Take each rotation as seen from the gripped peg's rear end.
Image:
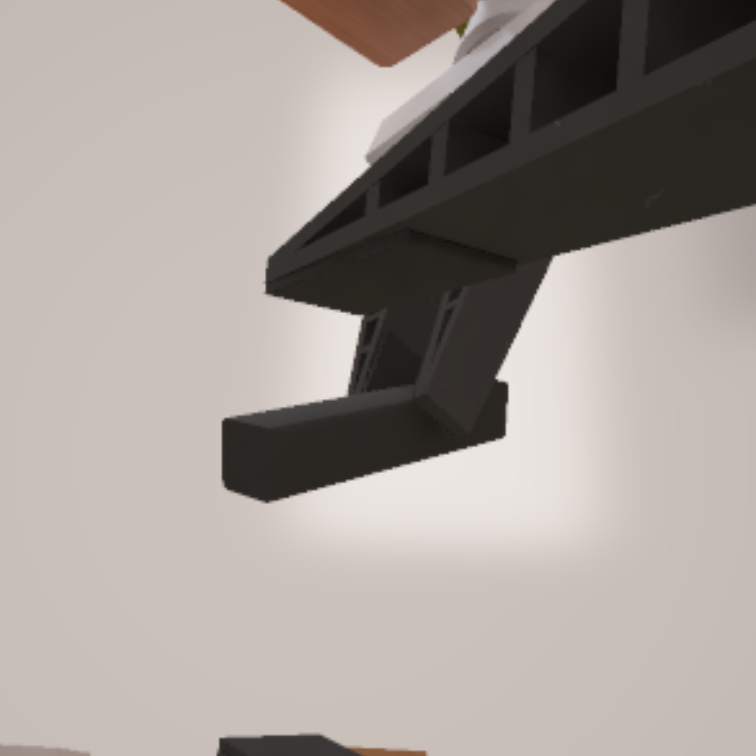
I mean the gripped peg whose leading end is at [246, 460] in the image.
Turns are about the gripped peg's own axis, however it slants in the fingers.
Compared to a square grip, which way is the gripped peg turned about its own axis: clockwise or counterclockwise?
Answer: Counterclockwise
